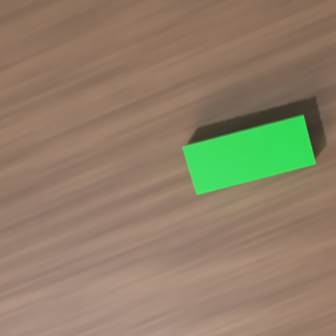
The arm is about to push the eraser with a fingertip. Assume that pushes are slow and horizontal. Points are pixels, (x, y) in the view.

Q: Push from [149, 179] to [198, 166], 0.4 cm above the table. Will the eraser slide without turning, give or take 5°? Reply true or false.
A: true
